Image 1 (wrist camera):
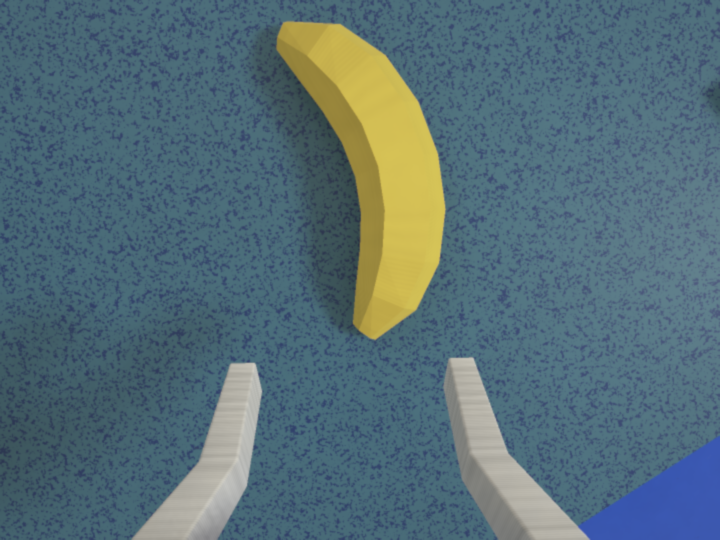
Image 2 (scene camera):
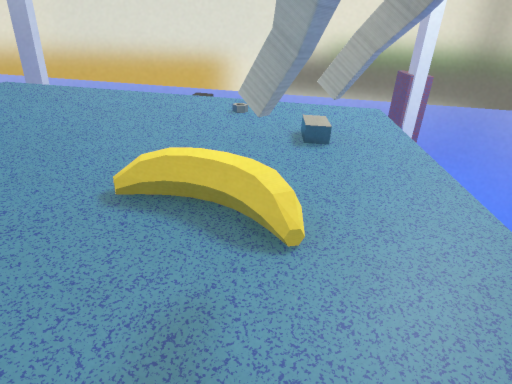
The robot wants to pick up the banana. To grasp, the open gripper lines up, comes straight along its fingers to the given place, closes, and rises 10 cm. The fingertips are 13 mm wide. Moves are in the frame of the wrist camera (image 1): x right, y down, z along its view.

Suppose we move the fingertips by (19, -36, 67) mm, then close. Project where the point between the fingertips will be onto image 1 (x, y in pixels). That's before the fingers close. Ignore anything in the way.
(399, 254)

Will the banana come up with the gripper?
Yes

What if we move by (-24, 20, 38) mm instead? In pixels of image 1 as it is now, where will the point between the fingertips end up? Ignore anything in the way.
(289, 407)

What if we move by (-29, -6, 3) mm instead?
(249, 351)

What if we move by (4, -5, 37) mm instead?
(365, 339)

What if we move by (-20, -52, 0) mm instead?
(280, 189)

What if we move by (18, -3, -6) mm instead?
(419, 371)

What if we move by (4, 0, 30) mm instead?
(364, 356)
